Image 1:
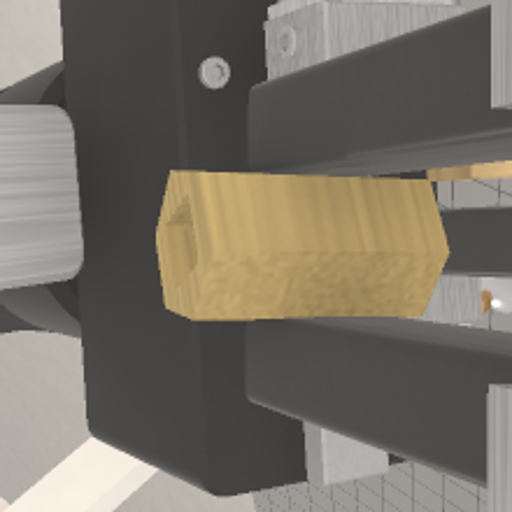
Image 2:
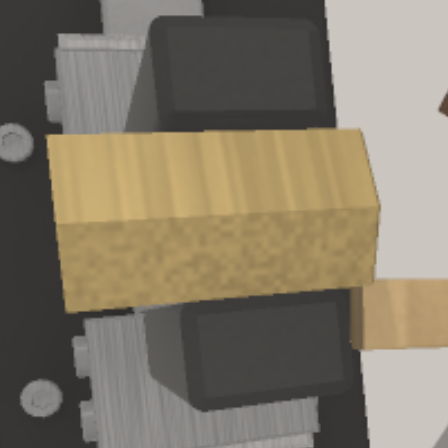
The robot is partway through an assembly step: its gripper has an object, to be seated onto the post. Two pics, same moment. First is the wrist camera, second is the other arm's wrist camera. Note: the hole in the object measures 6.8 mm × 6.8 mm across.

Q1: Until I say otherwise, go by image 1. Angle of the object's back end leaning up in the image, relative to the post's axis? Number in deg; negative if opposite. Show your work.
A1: Leading end at [407, 245]
20 mm back along its center line: [215, 243]
If it were straight, that would be at [222, 261]
The difference has a component of 17.8 px up in the image
At about 11.07 px/mm, that's 17.8 / 11.07 = 1.6 mm
Its back end leans asin(1.6 / 20) = 5° that way, so its leading end points down in the image
Final answer: +5
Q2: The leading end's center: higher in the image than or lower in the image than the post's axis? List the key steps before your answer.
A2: Leading end at [407, 245], post at [447, 146]
Gap along the axis ≈ 0.9 mm
Pushed straight on, it lands at [414, 244]
Its miss has a component of 96.2 px down in the image
Scale that way ≈ 10.55 px/mm
Offset = 96.2 / 10.55 = 9.1 mm
Final answer: Lower
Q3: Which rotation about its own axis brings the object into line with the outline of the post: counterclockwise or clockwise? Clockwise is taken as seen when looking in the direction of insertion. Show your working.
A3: Across its leading end, its midline runs from [391, 182] to [424, 312]
Matched to the post, that would run from [407, 173] to [406, 317]
So it's rolled about 26° counterclockwise
Final answer: Clockwise
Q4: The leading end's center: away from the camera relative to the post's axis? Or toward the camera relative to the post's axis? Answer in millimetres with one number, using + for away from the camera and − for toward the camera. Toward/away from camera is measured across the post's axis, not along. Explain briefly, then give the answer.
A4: Image 1: leading end at [407, 245], post at [447, 146]
Image 2: leading end at [357, 208], post at [356, 314]
Let g be the gap along the axis, d the offset away from image 1's camera, and s the offset downward in image 1
s ≈ 9.1 mm
In image 1 it looks 3.9 mm out along the axis: 0.78 g + 0.62 d - 0.04 s = 3.9
In image 2 it looks -0.2 mm out along the axis: 0.98 g - 0.19 d = -0.2
Solving: g = 0.9 mm, d = 5.7 mm
Final answer: +5.7
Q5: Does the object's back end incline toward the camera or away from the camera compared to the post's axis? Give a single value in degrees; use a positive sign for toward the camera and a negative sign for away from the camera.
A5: -4
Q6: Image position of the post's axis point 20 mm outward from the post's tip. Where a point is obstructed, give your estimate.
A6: [255, 154]
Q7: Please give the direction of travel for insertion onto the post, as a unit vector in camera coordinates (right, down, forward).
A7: [0.92, -0.07, 0.39]
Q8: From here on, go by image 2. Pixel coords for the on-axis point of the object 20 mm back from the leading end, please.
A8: [104, 222]
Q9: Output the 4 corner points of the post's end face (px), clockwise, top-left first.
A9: [349, 281], [362, 278], [364, 350], [351, 348]
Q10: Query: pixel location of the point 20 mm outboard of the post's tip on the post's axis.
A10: [120, 319]
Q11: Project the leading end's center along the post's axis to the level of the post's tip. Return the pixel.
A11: [367, 208]
